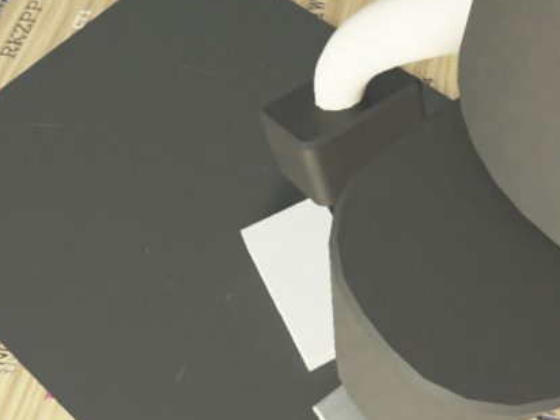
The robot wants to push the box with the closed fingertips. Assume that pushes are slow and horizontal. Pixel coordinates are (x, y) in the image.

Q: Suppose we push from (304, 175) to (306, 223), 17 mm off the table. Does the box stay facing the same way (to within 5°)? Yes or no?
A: Yes
